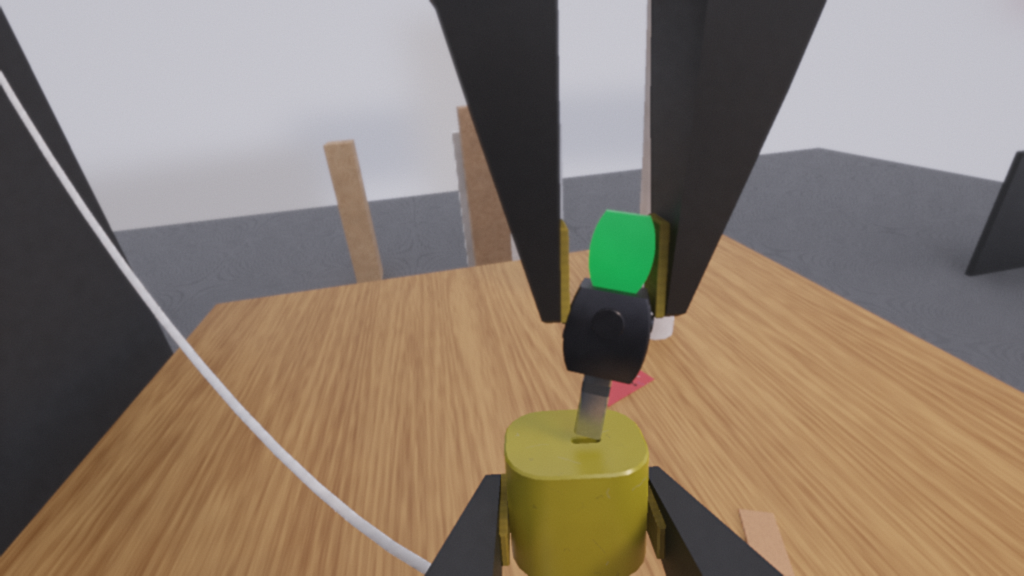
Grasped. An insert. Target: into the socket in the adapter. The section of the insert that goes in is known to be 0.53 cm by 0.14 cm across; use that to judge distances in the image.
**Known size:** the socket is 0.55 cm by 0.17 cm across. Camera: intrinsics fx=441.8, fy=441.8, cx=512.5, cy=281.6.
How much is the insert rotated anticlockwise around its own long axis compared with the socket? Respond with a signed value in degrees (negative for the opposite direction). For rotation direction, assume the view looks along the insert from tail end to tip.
-15

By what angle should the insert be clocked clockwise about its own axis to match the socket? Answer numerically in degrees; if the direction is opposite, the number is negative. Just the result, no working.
-15

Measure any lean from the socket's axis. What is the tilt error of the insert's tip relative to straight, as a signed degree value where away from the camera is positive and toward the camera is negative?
-2°

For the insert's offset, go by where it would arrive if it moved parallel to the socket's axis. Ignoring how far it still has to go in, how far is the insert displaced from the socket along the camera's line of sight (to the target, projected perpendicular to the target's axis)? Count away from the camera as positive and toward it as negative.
-1.5 mm

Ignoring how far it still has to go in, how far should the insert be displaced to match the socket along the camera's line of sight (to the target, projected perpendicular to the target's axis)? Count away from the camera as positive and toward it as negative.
+1.5 mm

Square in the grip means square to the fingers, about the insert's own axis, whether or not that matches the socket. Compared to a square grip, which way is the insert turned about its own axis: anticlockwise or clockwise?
Clockwise

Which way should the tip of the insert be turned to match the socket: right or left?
Right

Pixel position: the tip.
(587, 435)

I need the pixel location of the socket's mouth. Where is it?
(585, 439)

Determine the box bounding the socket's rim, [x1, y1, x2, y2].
[571, 436, 599, 442]

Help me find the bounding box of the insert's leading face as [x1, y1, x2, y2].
[573, 430, 600, 439]

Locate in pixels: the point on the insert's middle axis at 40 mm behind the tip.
(625, 229)

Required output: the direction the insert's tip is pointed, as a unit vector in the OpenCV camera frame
[-0.11, 0.95, 0.28]

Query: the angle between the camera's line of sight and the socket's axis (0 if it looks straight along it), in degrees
54 degrees

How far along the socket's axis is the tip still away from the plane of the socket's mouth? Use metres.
0.0021 m

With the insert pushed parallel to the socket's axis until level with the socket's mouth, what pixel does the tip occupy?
(587, 444)

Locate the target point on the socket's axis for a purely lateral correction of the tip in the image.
(585, 430)

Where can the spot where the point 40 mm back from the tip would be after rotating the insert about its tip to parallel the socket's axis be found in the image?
(583, 228)

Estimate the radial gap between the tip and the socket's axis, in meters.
0.0015 m
